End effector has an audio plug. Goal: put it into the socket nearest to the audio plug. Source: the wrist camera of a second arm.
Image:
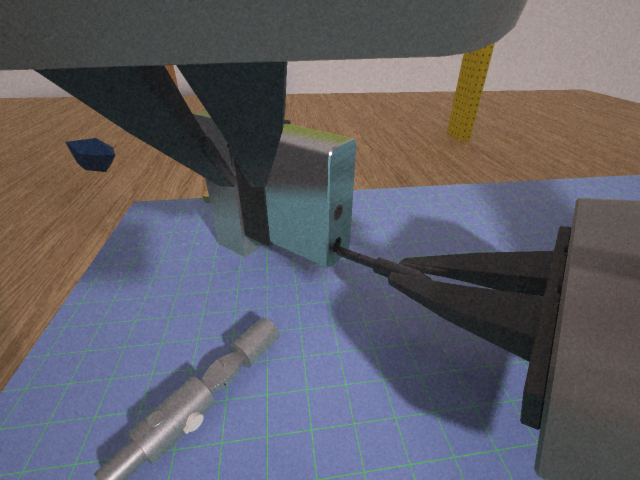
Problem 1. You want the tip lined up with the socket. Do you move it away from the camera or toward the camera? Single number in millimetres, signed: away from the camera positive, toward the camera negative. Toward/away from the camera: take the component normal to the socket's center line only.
-2.9
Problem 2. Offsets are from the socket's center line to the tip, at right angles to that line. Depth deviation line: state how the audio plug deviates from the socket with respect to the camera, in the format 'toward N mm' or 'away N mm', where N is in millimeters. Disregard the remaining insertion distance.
away 2.9 mm
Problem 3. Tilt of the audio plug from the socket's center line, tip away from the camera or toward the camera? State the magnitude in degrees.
away, 5°
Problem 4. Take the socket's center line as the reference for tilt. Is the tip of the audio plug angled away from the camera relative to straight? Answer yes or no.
yes
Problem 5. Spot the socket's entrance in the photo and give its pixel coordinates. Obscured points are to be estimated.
(337, 244)
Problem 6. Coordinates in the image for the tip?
(338, 250)
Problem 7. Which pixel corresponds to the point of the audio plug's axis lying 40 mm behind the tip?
(391, 270)
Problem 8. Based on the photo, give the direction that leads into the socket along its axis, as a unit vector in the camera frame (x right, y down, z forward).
[-0.82, -0.33, 0.46]
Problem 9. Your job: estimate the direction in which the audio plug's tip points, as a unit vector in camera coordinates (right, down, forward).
[-0.79, -0.28, 0.54]
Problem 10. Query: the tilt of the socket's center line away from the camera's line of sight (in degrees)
65°
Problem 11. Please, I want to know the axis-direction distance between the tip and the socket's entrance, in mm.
1.0 mm
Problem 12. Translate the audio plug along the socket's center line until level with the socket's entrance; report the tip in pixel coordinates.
(336, 250)
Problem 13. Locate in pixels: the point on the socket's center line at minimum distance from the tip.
(338, 245)
